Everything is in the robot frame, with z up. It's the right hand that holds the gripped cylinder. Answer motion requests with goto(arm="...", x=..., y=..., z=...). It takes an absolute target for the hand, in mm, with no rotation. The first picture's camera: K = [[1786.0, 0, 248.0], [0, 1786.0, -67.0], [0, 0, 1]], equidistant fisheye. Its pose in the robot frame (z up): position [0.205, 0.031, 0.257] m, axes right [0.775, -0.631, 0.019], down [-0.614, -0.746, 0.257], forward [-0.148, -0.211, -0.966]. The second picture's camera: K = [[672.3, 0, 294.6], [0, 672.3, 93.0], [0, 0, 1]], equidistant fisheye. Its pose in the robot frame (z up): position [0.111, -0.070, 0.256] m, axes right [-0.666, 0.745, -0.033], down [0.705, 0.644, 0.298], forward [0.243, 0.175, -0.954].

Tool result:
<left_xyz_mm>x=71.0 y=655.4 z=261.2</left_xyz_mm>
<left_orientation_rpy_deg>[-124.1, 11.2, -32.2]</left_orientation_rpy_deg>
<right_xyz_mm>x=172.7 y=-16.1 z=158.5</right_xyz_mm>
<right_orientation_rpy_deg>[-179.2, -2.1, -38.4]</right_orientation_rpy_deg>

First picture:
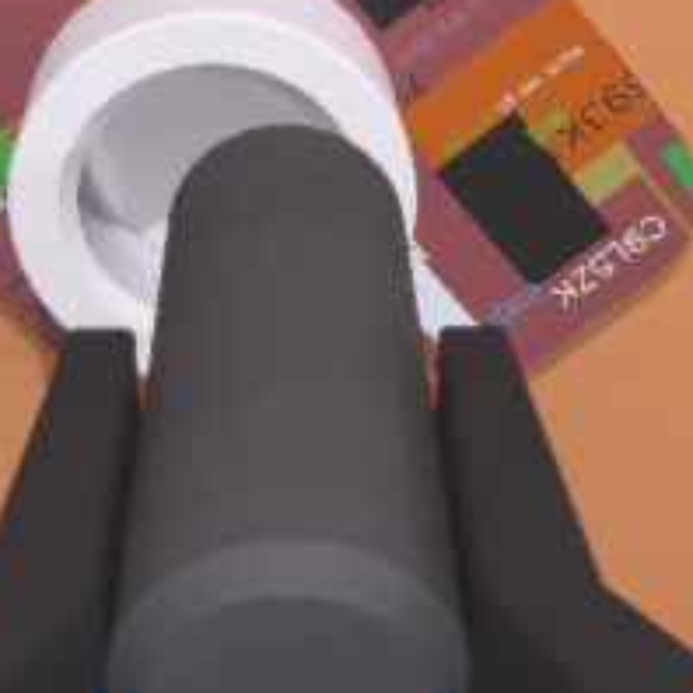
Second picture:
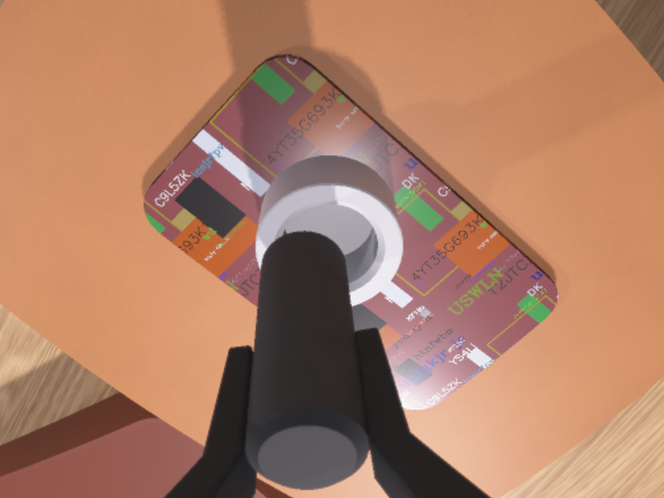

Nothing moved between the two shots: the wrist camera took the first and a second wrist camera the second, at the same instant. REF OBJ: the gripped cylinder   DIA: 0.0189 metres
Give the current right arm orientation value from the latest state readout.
[-179.2, -2.1, -38.4]

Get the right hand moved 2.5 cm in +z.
goto(arm="right", x=172.7, y=-16.1, z=183.5)

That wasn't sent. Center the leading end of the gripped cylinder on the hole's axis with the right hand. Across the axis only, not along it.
goto(arm="right", x=167.8, y=-12.6, z=158.5)
